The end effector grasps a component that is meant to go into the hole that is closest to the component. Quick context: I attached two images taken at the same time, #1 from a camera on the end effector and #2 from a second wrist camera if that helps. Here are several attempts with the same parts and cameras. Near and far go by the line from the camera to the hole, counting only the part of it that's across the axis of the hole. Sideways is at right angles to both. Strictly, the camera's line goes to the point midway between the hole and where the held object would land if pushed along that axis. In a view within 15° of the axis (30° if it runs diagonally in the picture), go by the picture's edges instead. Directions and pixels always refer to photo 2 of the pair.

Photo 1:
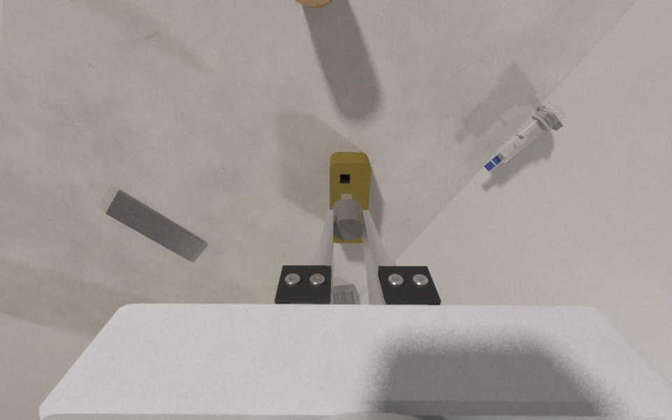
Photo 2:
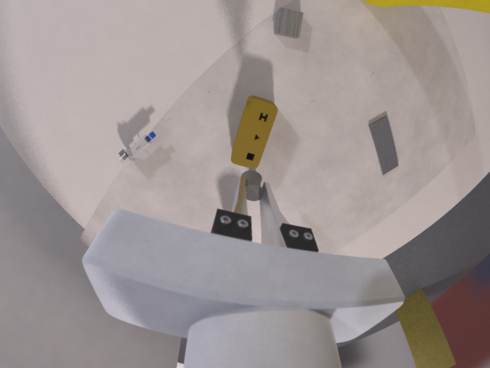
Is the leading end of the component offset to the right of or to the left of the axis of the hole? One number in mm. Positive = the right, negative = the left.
0
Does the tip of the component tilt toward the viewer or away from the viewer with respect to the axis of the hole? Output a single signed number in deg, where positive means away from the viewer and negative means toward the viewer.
0
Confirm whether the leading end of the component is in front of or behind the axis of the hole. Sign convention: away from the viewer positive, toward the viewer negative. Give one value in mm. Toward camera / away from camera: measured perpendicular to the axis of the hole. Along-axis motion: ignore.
0
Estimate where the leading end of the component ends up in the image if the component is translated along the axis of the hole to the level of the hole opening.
(250, 156)

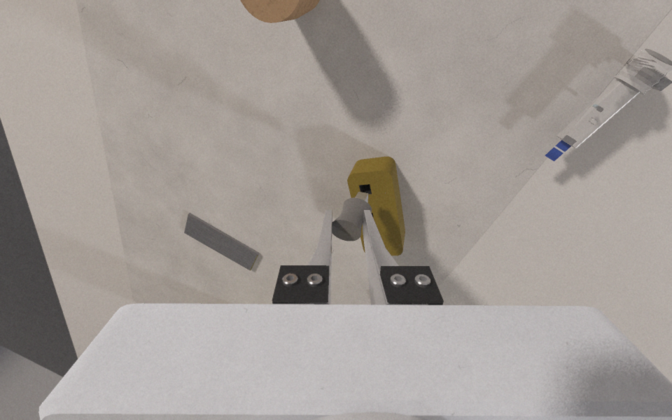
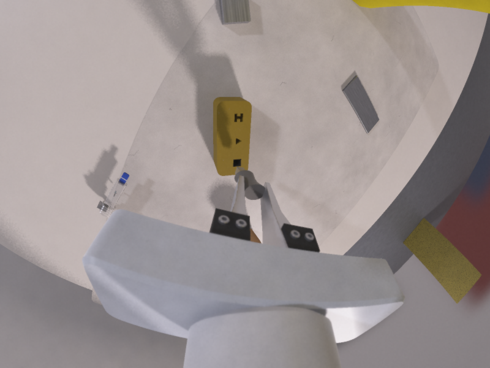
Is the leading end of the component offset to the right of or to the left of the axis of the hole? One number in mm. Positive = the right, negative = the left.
-2
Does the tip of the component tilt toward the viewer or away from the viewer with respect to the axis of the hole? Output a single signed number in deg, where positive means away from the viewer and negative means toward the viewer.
-2
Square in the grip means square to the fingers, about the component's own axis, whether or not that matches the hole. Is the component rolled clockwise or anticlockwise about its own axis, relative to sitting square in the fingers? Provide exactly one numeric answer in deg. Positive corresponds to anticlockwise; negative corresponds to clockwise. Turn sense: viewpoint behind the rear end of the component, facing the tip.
0
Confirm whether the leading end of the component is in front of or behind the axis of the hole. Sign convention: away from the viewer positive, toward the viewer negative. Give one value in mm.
1
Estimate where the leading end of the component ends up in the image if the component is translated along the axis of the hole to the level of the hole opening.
(235, 164)

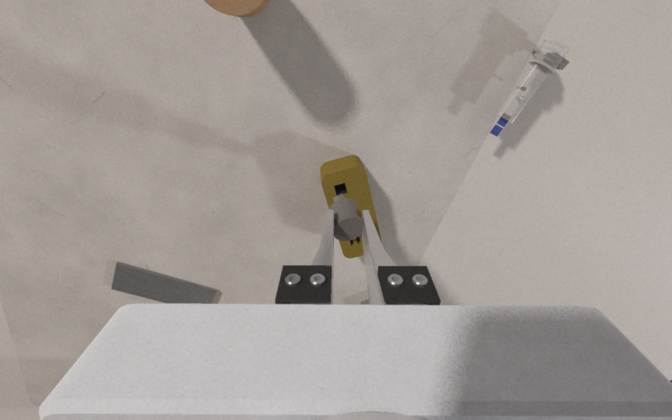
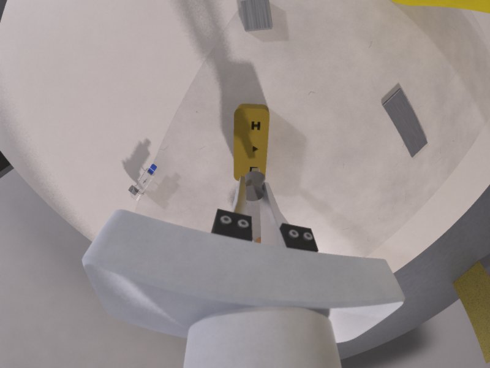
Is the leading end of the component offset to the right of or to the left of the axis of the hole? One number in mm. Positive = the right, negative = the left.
2
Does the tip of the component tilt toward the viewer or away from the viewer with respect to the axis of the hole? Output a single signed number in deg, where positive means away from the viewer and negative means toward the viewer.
0
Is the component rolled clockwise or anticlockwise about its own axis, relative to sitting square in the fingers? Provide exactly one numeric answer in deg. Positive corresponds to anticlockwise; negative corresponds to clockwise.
23
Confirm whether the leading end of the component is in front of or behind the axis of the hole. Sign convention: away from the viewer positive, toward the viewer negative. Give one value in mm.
-3
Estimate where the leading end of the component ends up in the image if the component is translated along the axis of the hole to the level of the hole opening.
(256, 167)
